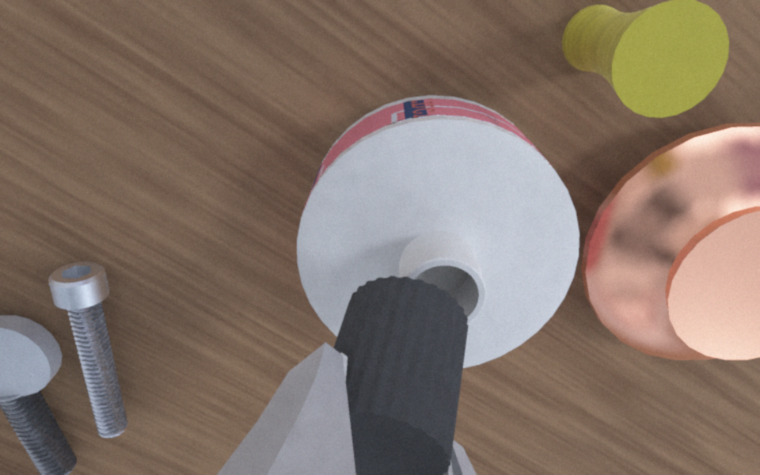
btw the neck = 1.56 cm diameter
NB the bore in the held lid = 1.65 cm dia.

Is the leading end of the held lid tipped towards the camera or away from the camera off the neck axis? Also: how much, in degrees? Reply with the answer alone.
17° towards

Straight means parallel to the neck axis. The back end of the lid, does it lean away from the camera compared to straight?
Yes

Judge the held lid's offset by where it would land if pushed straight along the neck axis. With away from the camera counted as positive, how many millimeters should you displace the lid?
-1 mm

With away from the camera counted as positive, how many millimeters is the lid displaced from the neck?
1 mm
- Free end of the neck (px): (443, 296)
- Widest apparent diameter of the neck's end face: 86 px
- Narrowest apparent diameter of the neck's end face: 73 px
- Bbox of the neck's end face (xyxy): [400, 258, 486, 332]
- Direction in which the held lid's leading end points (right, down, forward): [0.22, -0.67, 0.71]
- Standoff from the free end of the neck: 5 mm
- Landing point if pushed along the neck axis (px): (406, 303)
